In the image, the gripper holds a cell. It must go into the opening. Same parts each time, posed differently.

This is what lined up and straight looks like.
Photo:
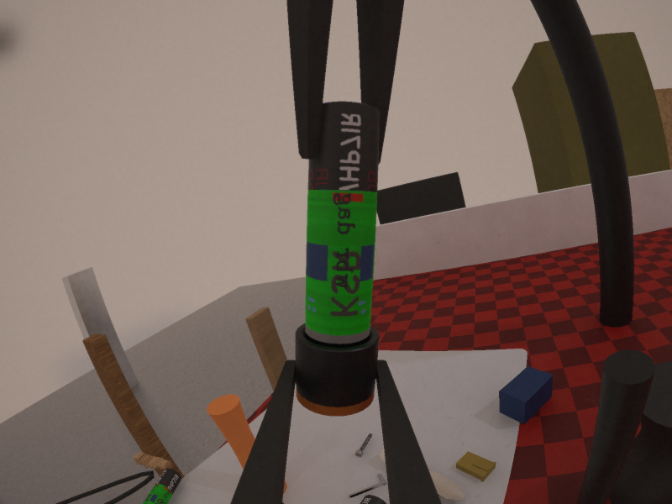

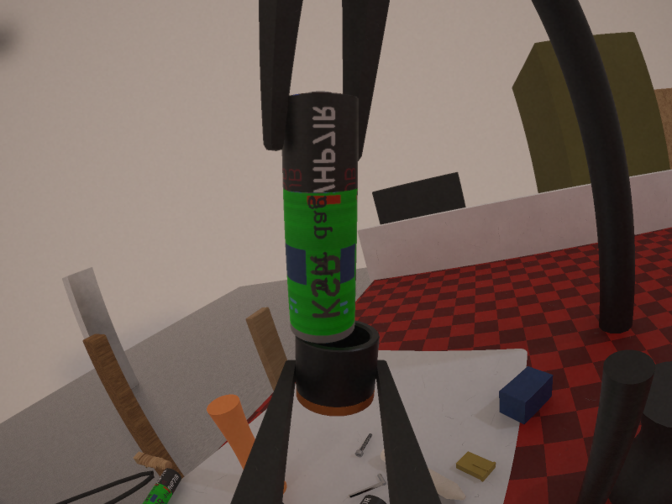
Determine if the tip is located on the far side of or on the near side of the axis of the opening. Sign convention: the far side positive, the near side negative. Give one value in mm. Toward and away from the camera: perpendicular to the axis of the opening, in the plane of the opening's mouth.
0.8
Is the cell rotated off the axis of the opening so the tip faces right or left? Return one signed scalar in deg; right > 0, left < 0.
2
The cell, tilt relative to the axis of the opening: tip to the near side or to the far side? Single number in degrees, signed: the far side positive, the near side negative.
10
